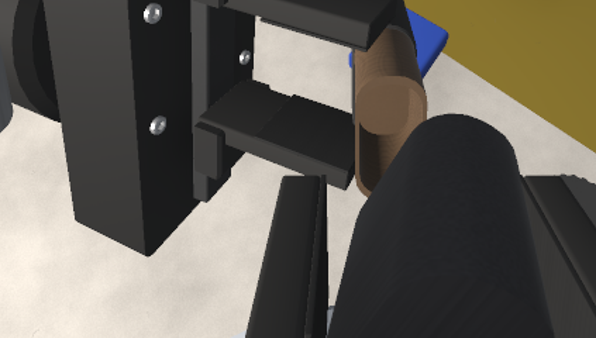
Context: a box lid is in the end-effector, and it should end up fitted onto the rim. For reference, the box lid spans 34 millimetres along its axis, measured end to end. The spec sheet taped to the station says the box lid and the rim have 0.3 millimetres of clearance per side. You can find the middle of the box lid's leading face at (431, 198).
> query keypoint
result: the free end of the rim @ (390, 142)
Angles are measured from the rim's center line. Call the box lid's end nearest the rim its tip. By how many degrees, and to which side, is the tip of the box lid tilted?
10° to the right
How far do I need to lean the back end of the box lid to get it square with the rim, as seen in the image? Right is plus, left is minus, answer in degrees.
10°
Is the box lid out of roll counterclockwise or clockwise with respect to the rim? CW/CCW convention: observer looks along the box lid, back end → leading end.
clockwise
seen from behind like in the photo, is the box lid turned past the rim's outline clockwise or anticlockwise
clockwise
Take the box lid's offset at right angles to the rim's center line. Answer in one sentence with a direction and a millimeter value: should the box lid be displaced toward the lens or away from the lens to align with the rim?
It should be displaced 1.1 mm away from the lens.
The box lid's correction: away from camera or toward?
Away from the camera.
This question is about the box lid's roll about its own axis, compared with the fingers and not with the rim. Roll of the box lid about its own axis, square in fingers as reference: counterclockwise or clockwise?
clockwise
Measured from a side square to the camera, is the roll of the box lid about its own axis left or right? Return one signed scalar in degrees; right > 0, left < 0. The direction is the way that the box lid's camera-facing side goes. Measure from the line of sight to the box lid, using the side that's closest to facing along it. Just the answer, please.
27
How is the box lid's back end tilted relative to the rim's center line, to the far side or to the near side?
near side
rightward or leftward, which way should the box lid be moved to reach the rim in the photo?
leftward
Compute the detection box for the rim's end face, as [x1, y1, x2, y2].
[355, 75, 427, 202]
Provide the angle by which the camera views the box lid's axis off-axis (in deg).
39
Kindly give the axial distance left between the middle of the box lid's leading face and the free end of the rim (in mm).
19.5
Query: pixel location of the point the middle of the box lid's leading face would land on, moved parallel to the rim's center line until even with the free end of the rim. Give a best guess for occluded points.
(418, 134)
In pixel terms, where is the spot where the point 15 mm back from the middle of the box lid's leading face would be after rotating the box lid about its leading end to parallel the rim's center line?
(446, 268)
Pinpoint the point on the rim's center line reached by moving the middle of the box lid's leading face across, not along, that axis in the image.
(397, 207)
